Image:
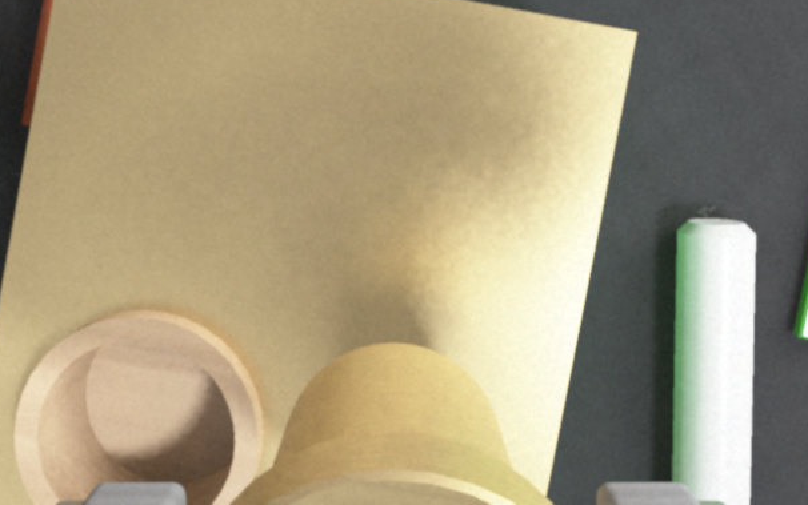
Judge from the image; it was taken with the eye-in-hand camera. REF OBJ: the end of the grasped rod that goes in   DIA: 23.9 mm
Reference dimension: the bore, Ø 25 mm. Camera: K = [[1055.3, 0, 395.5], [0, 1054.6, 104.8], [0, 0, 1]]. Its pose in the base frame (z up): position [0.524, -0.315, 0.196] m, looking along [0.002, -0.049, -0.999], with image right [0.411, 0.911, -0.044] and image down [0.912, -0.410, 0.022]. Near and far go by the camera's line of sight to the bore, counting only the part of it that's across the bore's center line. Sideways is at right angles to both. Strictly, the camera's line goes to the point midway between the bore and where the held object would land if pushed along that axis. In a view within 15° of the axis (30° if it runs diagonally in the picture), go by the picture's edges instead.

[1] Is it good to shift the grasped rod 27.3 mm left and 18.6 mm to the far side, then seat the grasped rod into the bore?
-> No. Swing the grasped rod's rear end 2.3° to the far side, pivoting on its tip. Then make that move, and push it straight in.

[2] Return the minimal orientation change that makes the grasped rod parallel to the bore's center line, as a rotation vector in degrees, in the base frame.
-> [3, 0, 0]

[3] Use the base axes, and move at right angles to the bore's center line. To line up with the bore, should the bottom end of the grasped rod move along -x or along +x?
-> -x

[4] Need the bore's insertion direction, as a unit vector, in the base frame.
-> [0.00, 0.00, -1.00]

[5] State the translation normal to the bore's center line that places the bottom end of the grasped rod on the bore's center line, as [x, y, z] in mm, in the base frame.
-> [-9.7, -31.5, 0.0]

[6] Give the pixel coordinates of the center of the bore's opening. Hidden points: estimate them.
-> (135, 439)

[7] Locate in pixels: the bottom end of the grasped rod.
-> (392, 452)

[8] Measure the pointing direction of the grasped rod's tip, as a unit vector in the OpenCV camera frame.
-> [0.00, 0.00, 1.00]

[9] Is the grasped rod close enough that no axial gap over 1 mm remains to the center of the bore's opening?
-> No

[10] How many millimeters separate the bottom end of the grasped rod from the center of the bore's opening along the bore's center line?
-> 14.6 mm

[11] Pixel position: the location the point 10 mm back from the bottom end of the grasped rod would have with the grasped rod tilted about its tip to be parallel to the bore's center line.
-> (388, 487)

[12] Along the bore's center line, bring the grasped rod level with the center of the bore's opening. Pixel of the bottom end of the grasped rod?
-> (398, 410)
